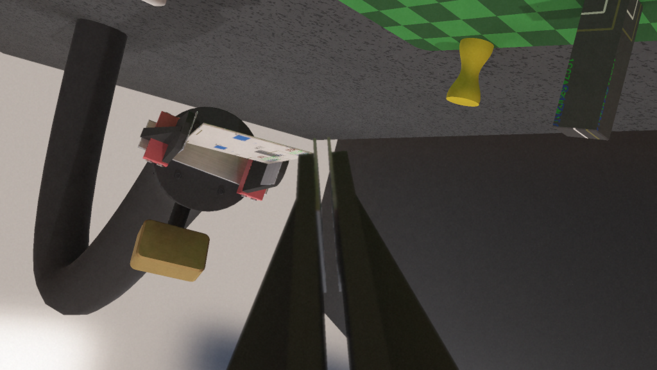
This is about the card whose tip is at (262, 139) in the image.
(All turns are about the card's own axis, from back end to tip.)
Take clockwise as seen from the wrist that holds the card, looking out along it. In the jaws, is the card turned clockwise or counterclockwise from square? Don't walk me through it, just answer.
Clockwise
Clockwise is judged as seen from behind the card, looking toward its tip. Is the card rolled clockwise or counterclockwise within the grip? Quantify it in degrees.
7° clockwise
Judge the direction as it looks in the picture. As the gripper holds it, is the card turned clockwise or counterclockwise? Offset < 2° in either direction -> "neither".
Counterclockwise
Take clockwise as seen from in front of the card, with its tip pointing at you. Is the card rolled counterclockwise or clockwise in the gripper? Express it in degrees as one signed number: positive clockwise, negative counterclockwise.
-7
